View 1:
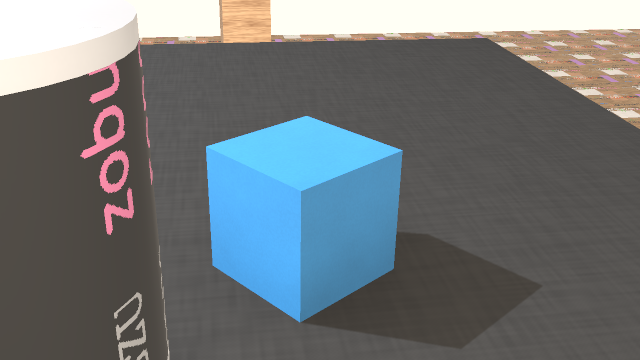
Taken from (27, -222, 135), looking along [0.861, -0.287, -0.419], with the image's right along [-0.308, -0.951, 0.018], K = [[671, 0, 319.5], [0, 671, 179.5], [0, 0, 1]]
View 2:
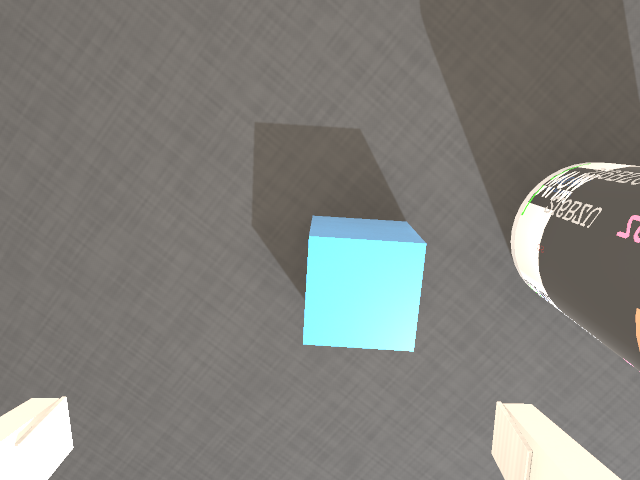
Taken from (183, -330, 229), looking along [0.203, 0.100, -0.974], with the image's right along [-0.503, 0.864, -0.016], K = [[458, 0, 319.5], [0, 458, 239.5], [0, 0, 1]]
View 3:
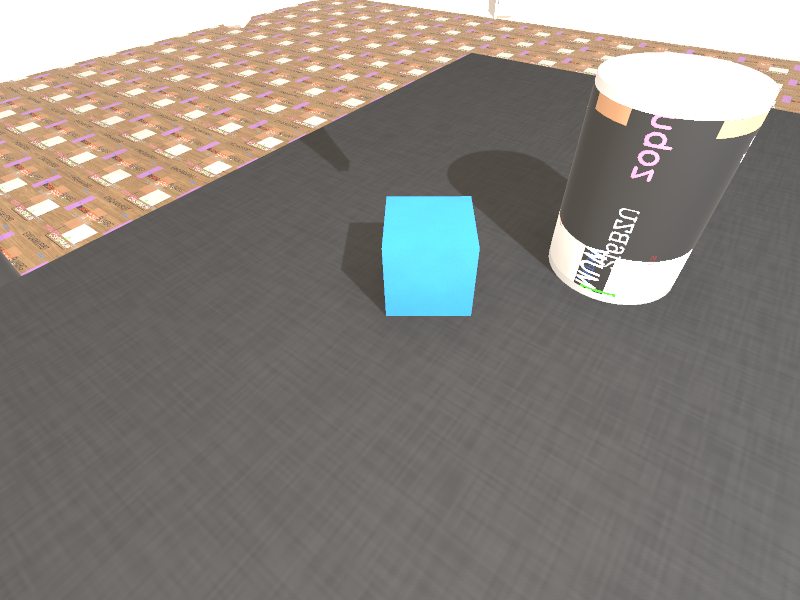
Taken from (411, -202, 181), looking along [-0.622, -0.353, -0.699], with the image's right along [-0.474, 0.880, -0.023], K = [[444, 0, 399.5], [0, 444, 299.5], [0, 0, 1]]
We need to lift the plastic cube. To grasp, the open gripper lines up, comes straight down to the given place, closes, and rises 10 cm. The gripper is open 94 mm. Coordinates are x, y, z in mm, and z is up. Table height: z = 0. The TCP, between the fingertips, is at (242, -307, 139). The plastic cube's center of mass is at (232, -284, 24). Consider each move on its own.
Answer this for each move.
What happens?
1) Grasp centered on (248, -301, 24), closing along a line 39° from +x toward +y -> It's held firmly, and lifts cleanly.
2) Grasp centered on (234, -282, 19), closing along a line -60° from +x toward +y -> It's held firmly, and lifts cleanly.
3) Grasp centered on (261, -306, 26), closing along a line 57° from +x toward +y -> It slips out as the fingers close.
